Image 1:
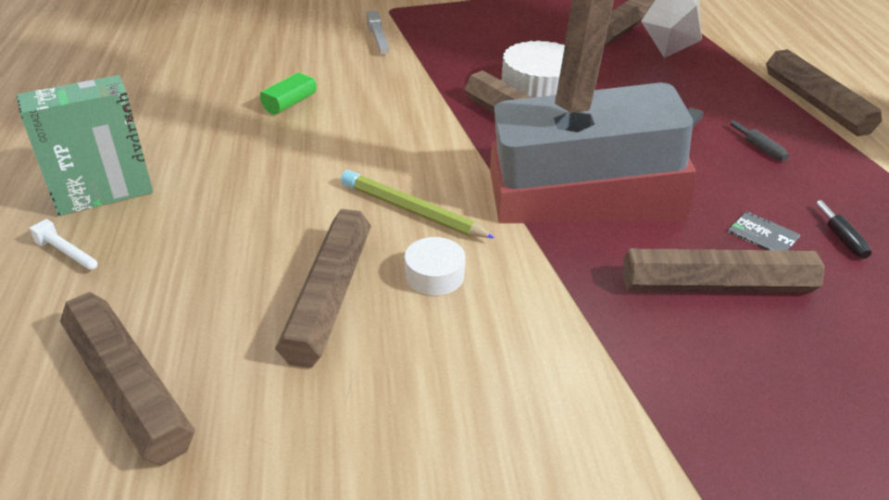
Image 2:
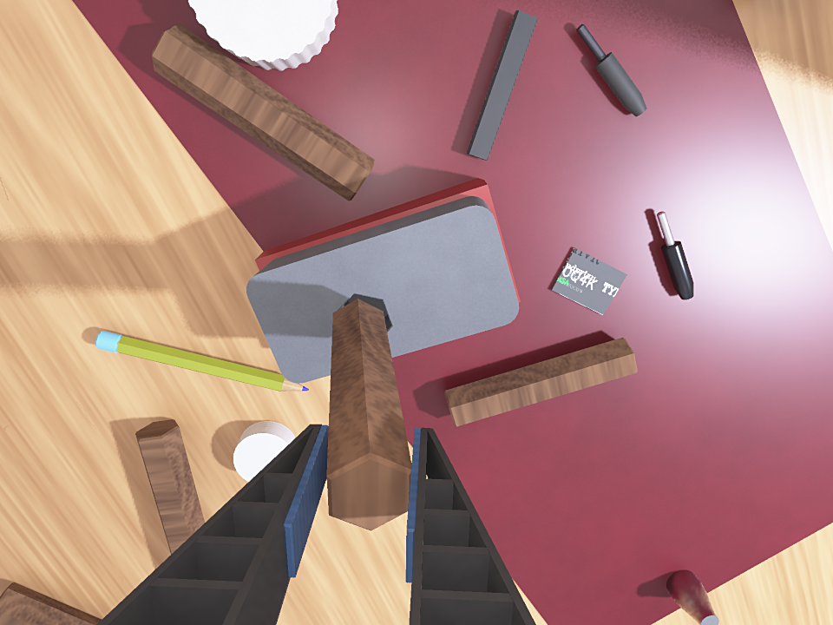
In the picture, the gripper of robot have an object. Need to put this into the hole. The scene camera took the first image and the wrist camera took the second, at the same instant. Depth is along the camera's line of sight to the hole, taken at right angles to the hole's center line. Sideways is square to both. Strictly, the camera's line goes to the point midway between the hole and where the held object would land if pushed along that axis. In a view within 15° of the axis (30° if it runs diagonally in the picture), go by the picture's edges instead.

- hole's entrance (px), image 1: (573, 121)
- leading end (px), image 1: (573, 102)
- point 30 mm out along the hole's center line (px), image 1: (574, 71)
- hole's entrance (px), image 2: (363, 320)
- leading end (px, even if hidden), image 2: (358, 324)
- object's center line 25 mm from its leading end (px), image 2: (360, 352)
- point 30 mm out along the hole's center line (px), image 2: (352, 349)
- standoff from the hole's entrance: 10 mm
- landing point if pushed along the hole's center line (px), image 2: (361, 315)
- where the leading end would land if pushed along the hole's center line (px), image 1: (573, 119)

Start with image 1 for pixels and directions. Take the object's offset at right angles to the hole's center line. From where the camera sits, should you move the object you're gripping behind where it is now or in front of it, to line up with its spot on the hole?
In front

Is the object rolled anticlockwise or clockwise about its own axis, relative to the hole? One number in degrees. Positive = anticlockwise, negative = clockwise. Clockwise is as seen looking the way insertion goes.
-19

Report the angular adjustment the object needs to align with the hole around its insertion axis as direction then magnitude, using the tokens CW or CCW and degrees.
CCW 19

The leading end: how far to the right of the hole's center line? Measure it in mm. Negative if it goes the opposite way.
0

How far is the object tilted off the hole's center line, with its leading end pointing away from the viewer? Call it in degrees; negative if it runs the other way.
4

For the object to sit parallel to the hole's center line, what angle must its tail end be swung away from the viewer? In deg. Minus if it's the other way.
4

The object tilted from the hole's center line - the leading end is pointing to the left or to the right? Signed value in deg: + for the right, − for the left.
-9
